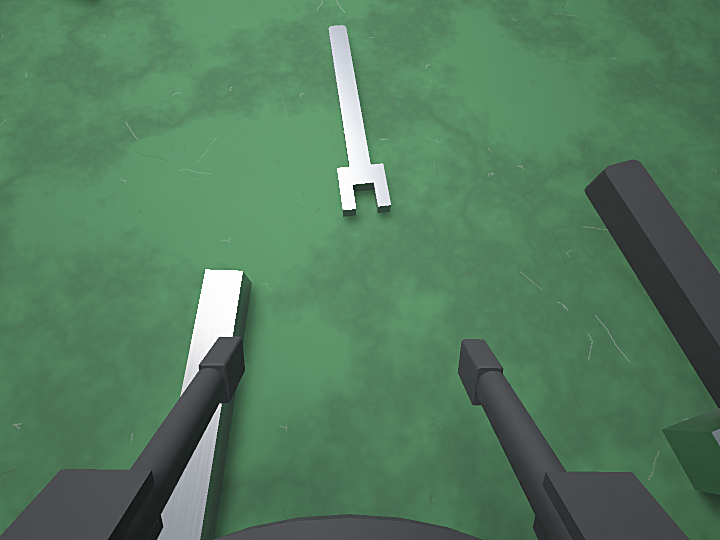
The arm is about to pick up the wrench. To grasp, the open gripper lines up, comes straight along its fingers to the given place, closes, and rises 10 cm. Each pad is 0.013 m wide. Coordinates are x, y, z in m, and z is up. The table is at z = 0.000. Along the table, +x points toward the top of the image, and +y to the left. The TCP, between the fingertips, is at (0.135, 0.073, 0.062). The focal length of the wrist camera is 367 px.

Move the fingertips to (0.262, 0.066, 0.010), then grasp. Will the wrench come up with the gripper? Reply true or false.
true

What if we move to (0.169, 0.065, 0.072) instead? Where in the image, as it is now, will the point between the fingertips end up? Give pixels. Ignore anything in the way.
(372, 264)

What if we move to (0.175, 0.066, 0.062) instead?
(367, 261)

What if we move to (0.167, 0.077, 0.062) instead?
(343, 276)
